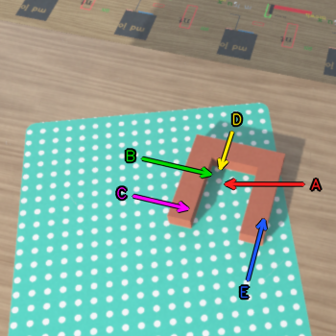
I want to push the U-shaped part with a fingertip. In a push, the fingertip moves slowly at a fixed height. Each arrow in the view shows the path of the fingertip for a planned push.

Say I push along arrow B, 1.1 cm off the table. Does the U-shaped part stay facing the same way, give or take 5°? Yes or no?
Yes
